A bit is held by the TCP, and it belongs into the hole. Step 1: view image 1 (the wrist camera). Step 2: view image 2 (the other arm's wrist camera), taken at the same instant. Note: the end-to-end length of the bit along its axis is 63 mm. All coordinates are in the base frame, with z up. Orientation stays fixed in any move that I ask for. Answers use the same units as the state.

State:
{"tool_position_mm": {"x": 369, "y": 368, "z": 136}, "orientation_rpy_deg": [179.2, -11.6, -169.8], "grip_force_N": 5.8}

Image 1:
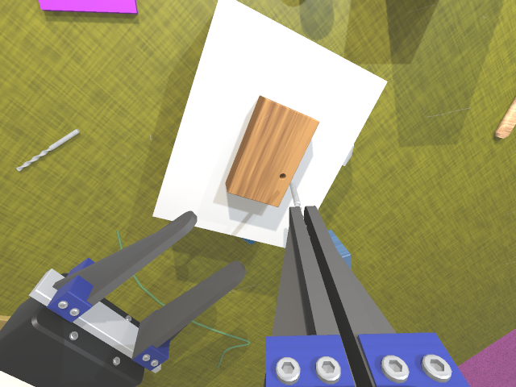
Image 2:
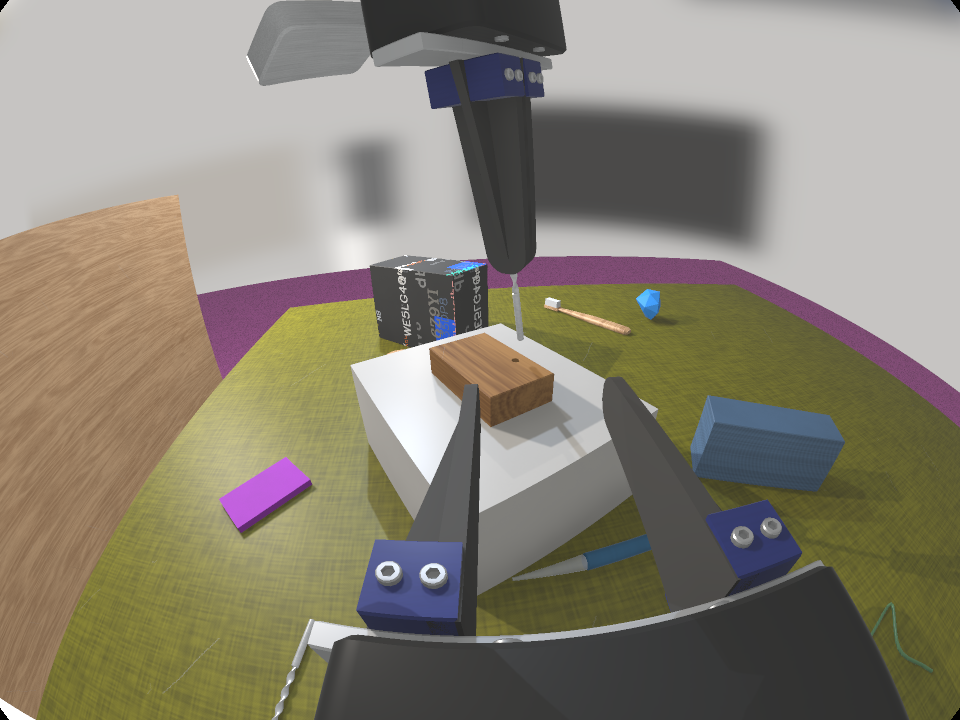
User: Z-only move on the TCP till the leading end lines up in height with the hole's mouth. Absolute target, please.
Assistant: {"x": 369, "y": 368, "z": 125}
